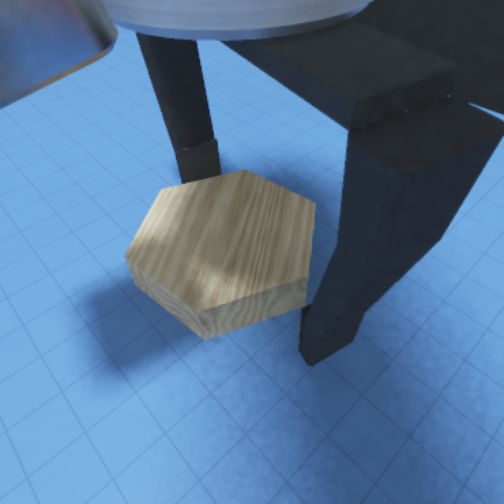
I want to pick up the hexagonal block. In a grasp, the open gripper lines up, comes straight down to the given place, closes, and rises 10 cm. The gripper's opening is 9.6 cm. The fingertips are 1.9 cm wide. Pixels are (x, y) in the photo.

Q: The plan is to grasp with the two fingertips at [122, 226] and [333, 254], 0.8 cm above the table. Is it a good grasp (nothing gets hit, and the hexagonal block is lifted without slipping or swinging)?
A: Yes
